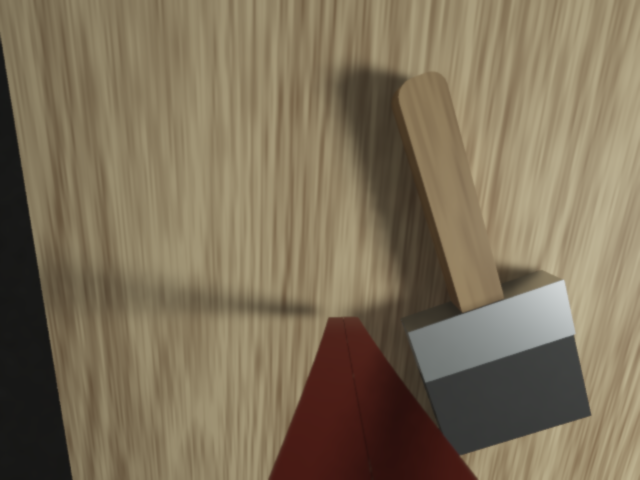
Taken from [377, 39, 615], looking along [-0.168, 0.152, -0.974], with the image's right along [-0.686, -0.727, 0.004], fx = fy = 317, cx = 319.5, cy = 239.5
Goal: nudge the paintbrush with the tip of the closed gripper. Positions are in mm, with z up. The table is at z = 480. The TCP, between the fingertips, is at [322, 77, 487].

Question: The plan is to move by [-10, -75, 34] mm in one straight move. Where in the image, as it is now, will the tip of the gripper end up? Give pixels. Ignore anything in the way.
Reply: [555, 243]

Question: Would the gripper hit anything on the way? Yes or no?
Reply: No

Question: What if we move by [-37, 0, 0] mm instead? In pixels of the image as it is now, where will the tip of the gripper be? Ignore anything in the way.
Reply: [397, 375]

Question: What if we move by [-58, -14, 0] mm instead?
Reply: [449, 385]

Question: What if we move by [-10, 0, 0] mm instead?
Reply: [357, 336]

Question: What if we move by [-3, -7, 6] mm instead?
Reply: [362, 323]
